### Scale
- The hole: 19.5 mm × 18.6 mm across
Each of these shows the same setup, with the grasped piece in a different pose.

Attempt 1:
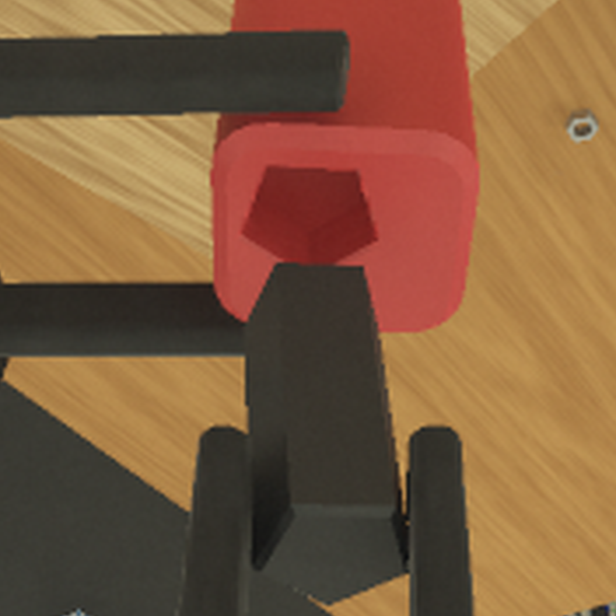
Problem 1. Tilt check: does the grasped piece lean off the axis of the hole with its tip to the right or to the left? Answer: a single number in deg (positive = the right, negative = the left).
-5
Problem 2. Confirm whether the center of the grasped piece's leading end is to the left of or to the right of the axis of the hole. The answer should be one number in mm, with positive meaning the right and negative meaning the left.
1.0
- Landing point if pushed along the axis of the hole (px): x=315, y=251
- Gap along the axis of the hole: 12.5 mm

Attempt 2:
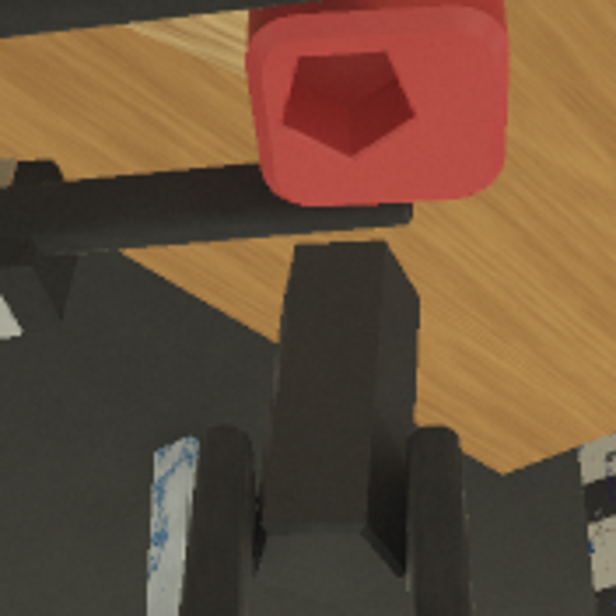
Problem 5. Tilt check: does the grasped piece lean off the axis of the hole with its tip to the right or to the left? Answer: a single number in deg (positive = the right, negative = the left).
4
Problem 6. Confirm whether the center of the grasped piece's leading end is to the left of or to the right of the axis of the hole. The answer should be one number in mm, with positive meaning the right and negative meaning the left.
0.1
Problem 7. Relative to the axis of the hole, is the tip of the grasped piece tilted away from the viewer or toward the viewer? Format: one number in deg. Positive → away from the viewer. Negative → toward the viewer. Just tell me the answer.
0
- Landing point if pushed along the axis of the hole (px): x=347, y=131
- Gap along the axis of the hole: 29.6 mm

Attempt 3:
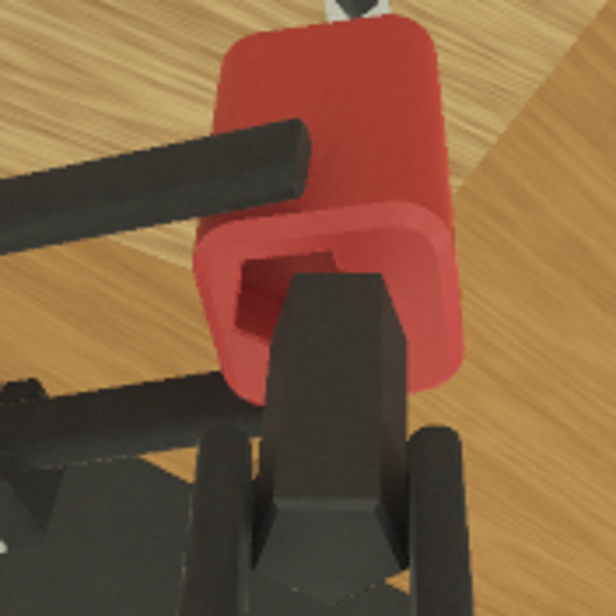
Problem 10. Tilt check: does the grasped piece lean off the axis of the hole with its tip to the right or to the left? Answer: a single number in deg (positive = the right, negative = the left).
1
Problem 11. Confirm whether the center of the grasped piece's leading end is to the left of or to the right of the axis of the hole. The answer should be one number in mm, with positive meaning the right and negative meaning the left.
6.1
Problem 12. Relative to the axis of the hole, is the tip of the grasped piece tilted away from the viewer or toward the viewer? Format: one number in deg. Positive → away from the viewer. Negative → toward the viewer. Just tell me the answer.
2
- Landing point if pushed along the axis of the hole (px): x=339, y=281
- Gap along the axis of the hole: 8.1 mm

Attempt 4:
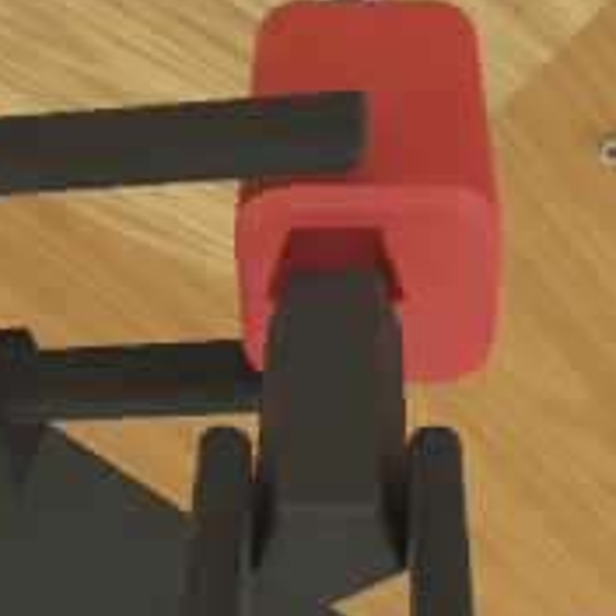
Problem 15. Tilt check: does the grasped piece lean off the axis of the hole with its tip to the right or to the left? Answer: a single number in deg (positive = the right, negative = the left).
0
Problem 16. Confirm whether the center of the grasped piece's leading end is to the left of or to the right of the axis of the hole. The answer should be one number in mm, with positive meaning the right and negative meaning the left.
0.0
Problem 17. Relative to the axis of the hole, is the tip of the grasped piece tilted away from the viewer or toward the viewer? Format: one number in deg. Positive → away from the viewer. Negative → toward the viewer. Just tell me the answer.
0
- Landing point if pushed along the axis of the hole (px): x=334, y=280
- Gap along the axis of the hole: 6.8 mm

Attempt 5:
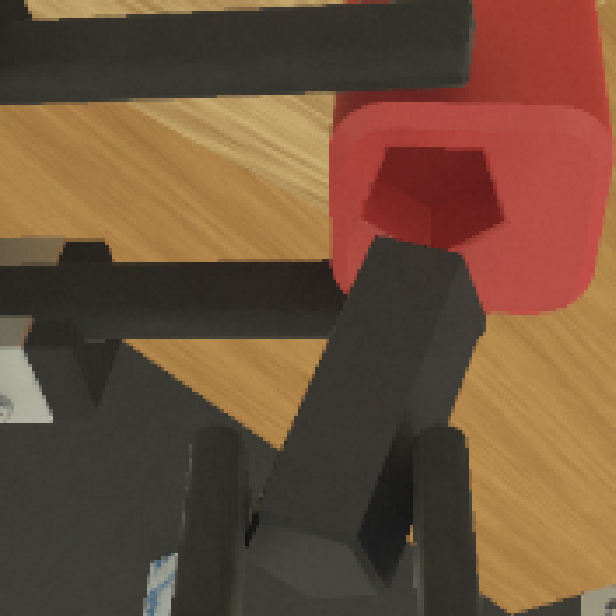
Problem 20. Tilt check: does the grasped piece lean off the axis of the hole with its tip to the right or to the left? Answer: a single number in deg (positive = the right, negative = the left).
16
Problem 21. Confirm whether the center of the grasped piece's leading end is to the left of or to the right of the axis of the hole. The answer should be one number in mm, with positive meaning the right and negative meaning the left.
-1.4
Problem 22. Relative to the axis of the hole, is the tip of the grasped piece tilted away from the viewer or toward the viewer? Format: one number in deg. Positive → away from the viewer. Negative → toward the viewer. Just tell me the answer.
-8
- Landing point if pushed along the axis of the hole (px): x=421, y=237
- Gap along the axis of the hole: 9.1 mm

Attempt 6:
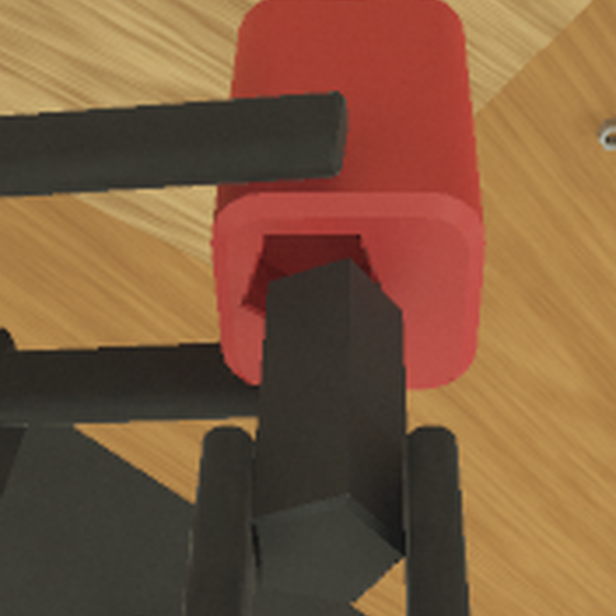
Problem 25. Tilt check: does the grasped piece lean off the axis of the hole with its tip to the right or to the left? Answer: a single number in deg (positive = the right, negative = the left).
0
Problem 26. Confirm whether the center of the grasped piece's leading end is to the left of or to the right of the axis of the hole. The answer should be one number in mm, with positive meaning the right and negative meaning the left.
2.4
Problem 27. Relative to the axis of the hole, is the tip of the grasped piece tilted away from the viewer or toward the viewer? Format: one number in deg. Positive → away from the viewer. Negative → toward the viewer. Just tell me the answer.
1
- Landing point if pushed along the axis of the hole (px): x=330, y=296
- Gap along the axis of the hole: 3.1 mm

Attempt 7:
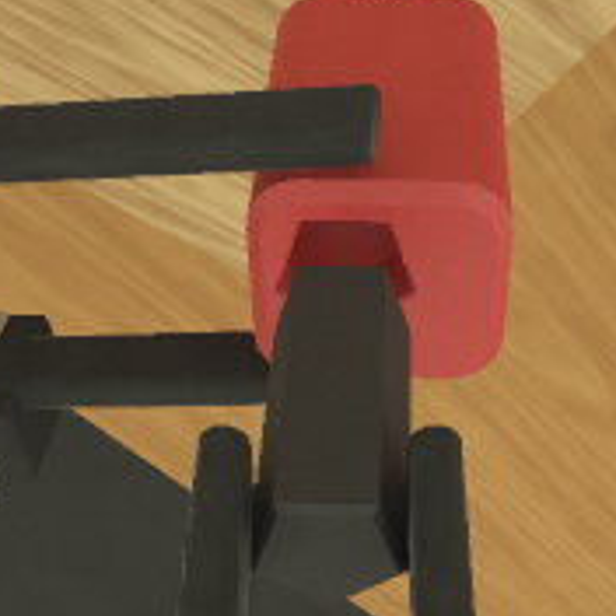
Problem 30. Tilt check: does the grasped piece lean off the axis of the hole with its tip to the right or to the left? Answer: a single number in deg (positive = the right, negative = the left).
0
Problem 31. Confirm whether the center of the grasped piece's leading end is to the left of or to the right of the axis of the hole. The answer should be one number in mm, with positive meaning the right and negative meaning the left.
0.0
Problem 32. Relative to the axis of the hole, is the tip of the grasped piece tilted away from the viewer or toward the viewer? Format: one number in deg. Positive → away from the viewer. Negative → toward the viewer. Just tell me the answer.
0
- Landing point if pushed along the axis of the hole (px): x=345, y=273
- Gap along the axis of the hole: 8.2 mm

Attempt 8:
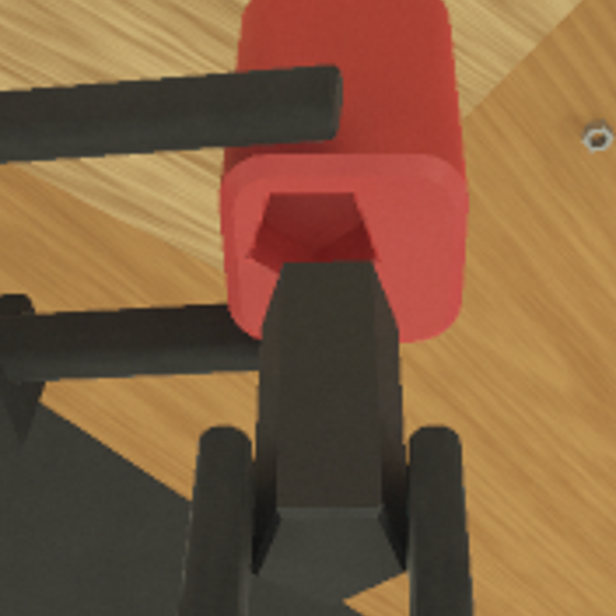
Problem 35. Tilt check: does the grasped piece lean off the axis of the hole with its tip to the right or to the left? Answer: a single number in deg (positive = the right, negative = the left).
-1
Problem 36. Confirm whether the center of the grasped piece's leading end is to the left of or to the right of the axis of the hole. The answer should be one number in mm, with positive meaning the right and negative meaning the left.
2.6
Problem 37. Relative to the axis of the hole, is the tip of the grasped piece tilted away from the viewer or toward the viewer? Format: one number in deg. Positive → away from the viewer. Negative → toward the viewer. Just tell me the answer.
-2
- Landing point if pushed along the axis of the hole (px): x=331, y=212
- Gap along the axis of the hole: 21.6 mm
